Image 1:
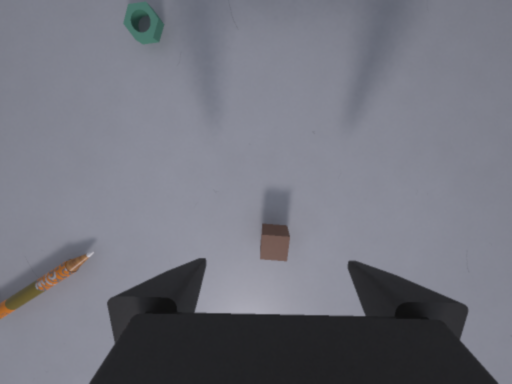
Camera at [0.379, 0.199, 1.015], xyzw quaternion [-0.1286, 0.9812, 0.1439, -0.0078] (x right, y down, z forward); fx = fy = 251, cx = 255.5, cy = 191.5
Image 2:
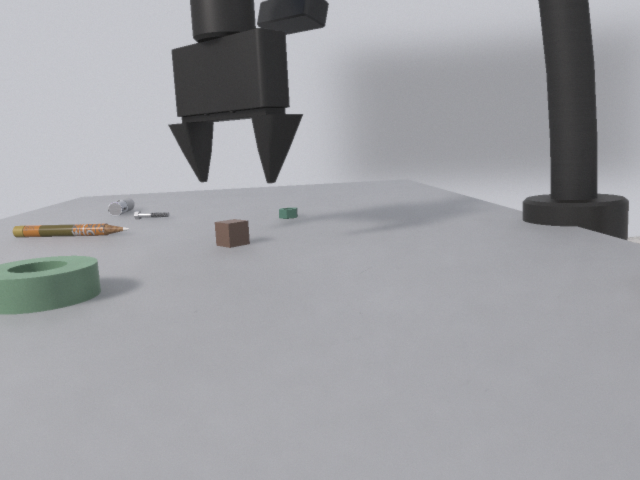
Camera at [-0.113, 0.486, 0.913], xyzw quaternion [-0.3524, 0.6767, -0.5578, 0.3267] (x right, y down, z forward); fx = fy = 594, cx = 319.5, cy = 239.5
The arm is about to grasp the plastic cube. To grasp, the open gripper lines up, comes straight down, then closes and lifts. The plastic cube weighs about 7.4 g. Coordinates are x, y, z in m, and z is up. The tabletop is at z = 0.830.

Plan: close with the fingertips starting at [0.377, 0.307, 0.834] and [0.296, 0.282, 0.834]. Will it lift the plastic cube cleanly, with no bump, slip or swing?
Yes.
